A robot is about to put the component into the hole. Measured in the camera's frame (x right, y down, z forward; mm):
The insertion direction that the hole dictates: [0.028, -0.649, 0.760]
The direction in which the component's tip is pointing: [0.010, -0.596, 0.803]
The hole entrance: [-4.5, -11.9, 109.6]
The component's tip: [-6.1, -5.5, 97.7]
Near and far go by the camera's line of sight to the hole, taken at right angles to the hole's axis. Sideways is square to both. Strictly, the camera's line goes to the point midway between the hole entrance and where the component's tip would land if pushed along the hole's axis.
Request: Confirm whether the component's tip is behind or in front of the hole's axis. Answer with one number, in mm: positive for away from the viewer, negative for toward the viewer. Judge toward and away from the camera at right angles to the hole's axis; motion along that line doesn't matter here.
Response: -2.7
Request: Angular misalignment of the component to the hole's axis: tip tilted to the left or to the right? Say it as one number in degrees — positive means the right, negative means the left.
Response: -1
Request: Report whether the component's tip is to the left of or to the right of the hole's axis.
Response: left
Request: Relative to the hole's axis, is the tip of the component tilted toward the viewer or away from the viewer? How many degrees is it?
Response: away, 4°
